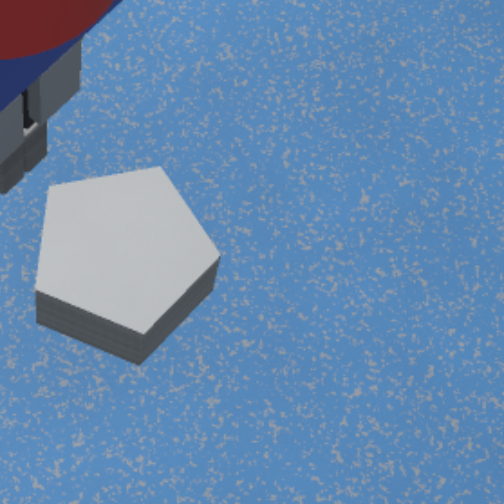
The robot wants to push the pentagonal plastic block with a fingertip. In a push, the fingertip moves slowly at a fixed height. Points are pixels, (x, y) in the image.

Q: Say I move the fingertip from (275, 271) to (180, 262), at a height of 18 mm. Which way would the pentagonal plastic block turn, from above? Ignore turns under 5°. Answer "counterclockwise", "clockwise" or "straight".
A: straight
